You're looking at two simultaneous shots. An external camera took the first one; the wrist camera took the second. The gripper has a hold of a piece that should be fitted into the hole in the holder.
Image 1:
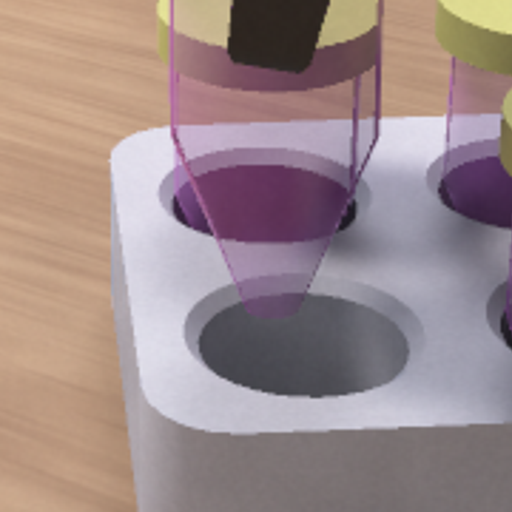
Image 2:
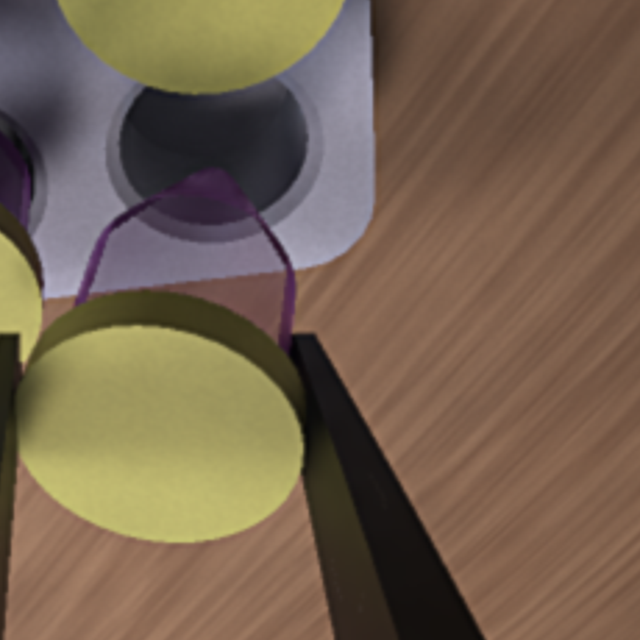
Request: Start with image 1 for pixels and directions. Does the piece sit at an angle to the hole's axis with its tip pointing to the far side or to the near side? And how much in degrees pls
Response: Near side, 11°

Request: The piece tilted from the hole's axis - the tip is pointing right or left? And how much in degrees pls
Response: Right, 1°

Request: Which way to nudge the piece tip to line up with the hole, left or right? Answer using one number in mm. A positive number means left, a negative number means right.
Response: -4.2

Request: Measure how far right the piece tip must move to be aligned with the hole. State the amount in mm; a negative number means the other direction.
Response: 4.2
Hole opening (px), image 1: (303, 332)
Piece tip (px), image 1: (272, 310)
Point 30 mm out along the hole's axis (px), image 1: (311, 125)
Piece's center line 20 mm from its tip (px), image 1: (273, 162)
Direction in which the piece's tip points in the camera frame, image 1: [0.02, 0.96, 0.29]
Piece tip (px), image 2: (213, 187)
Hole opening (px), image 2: (215, 151)
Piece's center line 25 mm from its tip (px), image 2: (190, 289)
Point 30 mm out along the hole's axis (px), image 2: (236, 270)
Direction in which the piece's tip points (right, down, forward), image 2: [0.20, -0.65, 0.73]
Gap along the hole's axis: 3.0 mm
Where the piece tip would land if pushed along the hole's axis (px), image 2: (211, 177)
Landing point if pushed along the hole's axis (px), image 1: (271, 329)

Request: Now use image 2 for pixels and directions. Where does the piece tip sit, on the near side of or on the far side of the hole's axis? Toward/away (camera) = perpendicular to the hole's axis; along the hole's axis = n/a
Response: Far side
